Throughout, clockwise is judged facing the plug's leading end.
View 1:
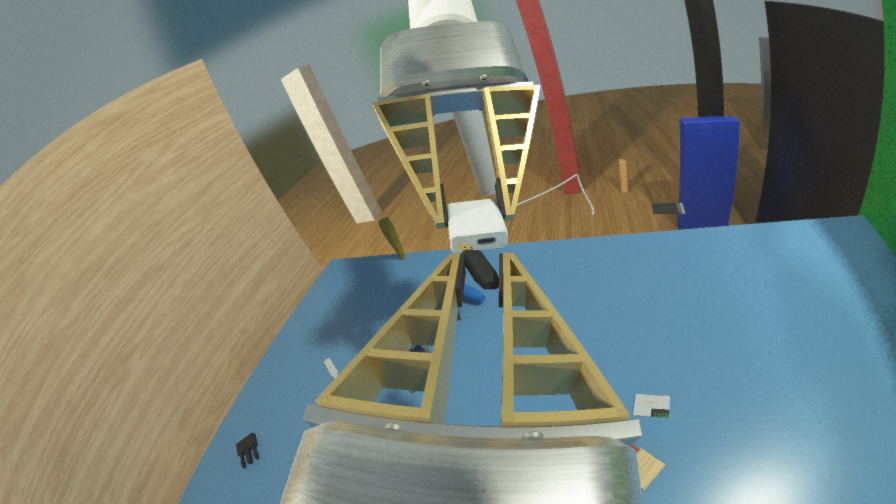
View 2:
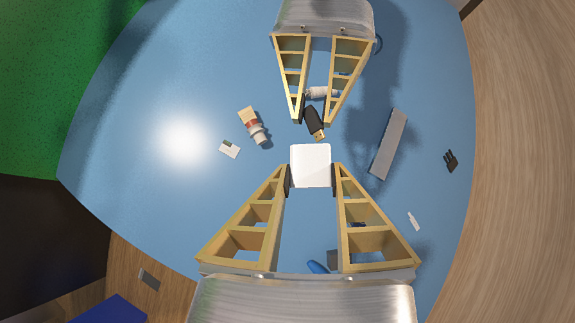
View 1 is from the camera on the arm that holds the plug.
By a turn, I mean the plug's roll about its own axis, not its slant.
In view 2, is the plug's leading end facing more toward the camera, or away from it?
toward
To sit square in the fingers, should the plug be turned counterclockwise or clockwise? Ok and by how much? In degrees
29 degrees clockwise
